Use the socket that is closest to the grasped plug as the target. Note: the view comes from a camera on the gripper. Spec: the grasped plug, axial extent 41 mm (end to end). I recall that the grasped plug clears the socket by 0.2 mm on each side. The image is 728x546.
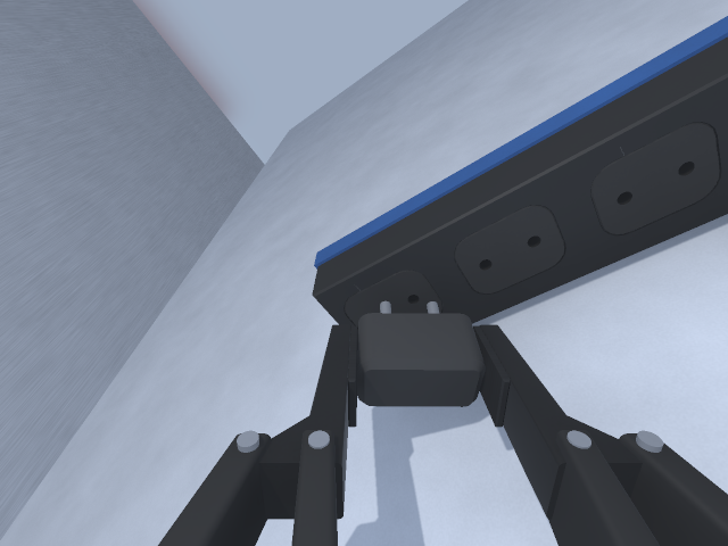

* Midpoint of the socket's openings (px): [393, 308]
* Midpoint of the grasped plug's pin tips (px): [408, 304]
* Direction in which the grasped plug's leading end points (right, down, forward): [0.01, -0.59, 0.81]
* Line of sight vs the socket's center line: 40°
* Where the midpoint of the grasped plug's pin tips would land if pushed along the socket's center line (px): [408, 301]
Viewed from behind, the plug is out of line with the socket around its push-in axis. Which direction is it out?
Clockwise
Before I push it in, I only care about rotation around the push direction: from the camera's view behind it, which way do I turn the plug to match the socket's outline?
Counterclockwise
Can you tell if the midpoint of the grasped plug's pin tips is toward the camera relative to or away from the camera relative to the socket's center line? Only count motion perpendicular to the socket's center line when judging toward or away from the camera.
Toward
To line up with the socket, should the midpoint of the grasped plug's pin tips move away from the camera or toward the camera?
Away
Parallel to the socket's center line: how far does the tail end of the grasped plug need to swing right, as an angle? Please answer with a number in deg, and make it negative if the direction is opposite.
0
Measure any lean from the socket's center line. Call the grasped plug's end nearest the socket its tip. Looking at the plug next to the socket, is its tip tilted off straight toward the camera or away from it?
Its tip is tilted off toward the camera.
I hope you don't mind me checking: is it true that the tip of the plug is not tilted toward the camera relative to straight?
No
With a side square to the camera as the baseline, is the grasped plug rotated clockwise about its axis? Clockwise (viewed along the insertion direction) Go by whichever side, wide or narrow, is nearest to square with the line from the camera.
Yes
